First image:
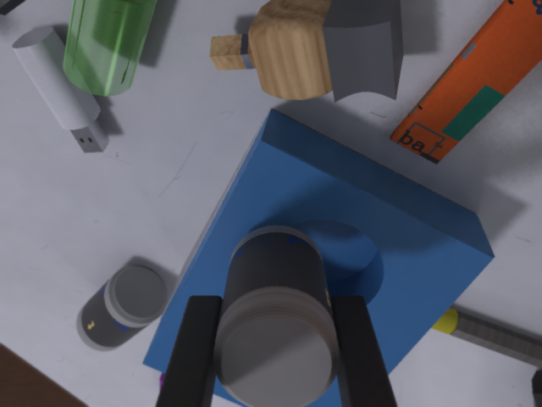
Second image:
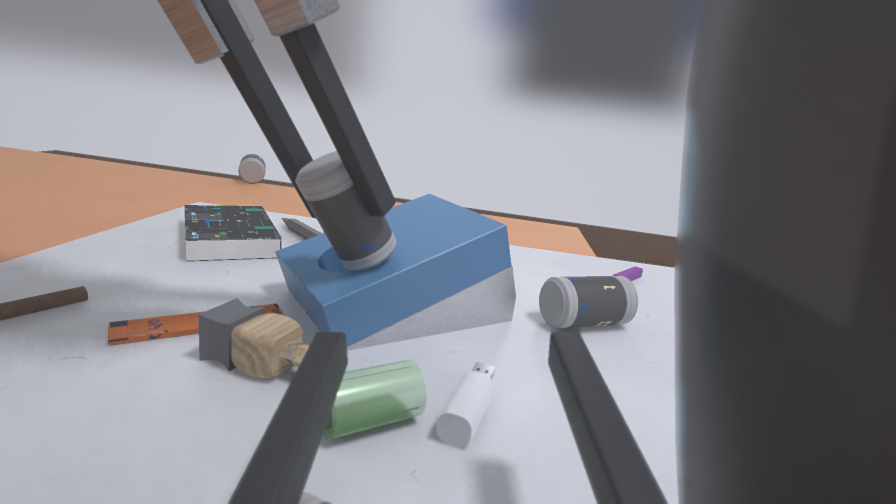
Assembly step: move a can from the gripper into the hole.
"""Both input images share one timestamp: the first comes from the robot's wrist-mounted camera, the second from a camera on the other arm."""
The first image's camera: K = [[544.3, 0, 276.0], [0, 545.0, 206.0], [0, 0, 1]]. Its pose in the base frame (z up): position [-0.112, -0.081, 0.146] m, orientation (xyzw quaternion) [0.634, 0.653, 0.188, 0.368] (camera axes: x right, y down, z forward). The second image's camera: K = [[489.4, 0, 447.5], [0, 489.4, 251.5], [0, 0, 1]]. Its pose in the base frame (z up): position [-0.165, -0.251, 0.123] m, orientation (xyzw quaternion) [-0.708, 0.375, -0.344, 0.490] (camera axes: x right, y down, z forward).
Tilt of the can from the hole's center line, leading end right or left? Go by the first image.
left

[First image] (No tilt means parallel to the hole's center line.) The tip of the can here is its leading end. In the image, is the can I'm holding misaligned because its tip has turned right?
No

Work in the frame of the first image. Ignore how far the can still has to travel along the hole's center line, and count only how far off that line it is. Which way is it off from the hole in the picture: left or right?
Left

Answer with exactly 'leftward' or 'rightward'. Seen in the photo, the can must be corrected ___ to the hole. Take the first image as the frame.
rightward

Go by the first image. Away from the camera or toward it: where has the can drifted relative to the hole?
Toward it

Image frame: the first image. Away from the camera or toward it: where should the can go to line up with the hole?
Away from it

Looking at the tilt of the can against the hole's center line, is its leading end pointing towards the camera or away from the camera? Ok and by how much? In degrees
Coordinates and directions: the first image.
11° away

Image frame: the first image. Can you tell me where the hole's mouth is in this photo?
[322, 271]

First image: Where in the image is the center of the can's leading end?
[276, 265]

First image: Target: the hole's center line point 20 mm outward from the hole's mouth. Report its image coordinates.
[320, 314]

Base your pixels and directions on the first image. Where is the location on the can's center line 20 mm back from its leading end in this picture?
[276, 298]

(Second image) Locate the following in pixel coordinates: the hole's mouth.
[354, 253]

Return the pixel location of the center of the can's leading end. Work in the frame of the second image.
[371, 254]

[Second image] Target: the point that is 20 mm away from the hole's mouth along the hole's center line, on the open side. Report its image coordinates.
[344, 217]

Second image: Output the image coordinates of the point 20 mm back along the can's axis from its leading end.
[353, 220]

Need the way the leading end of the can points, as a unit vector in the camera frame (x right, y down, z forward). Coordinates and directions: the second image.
[0.33, 0.79, 0.52]

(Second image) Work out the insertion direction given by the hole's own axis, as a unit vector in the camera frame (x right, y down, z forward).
[0.16, 0.88, 0.45]

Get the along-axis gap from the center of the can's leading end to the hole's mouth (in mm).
3

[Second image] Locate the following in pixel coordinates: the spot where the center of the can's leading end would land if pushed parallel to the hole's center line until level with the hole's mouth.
[372, 259]

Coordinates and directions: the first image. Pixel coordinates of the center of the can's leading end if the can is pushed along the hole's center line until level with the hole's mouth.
[277, 260]
